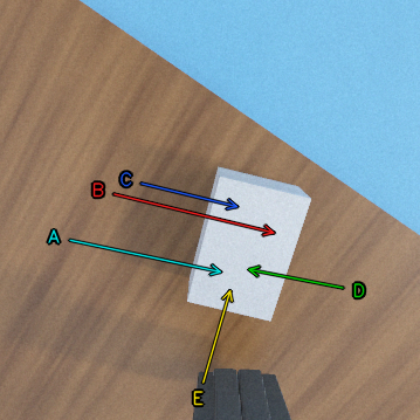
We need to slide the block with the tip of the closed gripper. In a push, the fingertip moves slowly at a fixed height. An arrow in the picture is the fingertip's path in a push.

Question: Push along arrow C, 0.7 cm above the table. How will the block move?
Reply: It slides, and turns clockwise by about 40° (seen from above).
